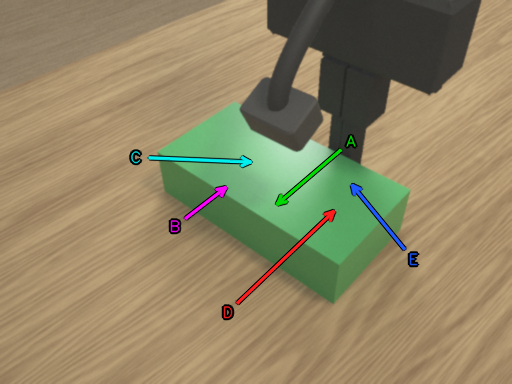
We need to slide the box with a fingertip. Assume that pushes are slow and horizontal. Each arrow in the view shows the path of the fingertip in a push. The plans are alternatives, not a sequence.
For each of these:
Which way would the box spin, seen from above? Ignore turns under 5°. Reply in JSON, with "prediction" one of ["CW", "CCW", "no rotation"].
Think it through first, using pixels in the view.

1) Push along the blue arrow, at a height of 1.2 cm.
Center of mass: (278, 190)
Path: (404, 248) to (352, 185)
Looking along the push, its line passes 6.4 cm right of the center of mass.
Pushing on the right turns it counterclockwise.
Answer: {"prediction": "CCW"}

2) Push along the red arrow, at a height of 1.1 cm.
Center of mass: (278, 190)
Path: (237, 302) to (333, 211)
Looking along the push, its line passes 4.2 cm right of the center of mass.
Pushing on the right turns it counterclockwise.
Answer: {"prediction": "CCW"}
